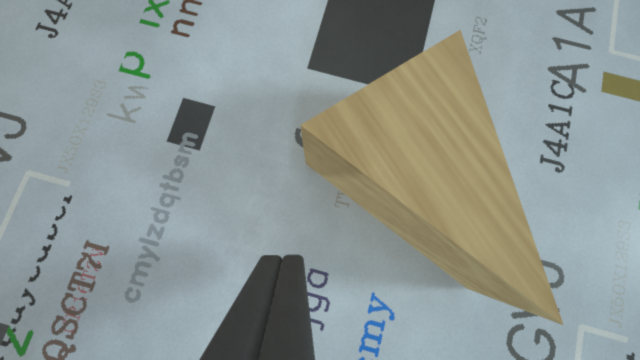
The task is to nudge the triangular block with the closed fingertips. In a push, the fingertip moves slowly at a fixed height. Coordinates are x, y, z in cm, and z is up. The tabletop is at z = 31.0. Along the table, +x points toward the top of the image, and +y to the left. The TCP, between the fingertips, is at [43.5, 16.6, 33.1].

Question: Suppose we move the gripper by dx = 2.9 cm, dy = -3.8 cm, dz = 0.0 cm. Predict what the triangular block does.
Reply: It slides along with almost no turn.

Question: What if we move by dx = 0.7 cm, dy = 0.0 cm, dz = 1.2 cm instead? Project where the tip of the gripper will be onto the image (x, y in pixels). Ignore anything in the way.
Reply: [278, 249]
